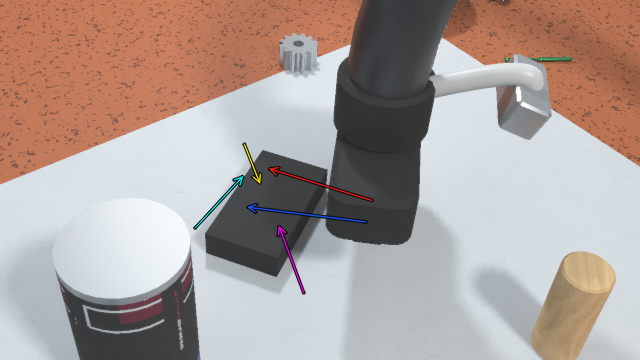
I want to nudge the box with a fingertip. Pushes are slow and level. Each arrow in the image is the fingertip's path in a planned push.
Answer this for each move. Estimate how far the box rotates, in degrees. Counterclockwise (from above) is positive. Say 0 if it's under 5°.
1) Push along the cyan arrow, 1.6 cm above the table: 0
